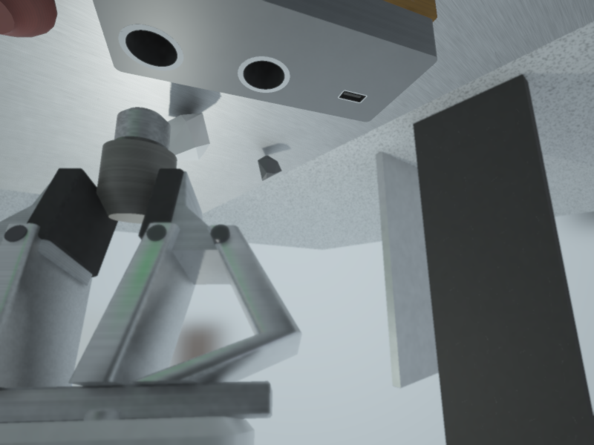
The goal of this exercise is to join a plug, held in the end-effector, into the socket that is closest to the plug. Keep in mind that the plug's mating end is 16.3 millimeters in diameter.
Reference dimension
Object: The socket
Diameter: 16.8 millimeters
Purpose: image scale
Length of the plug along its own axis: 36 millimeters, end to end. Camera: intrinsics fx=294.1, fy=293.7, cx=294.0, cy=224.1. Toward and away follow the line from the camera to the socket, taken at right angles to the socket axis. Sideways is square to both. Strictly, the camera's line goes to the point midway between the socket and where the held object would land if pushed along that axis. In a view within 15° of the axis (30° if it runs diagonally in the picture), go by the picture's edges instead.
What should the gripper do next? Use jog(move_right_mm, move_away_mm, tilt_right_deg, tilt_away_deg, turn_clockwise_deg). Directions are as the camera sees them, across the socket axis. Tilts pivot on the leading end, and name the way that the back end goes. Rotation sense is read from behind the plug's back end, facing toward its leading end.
jog(0.0, 0.0, 0, 0, 0)
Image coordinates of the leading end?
[145, 116]
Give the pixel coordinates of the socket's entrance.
[152, 49]
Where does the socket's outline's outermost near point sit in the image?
[154, 32]
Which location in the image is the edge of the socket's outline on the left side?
[125, 40]
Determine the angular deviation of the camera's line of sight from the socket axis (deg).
51.1°
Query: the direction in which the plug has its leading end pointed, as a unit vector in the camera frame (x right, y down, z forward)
[-0.01, -0.98, 0.21]
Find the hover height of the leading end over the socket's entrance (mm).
26.6 mm
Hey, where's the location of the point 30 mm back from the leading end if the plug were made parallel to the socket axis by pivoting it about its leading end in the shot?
[137, 202]
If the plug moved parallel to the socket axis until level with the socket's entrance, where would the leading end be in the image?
[152, 49]
